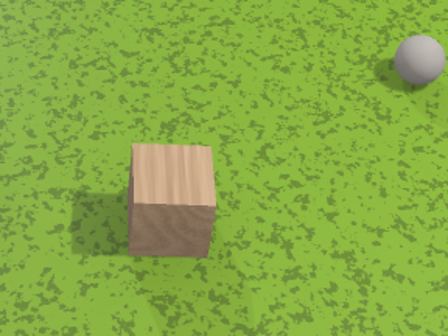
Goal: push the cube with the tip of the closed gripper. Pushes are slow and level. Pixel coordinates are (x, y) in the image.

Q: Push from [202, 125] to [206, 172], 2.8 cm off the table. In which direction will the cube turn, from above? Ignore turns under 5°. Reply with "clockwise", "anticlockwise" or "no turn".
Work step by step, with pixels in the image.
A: In the image, it goes mostly down.
The center of mass is at [169, 200]. Projected to the push's height, it's at [171, 192].
The push's line passes right of the center of mass.
Pushing down, right of the center of mass, turns it clockwise.
Answer: clockwise
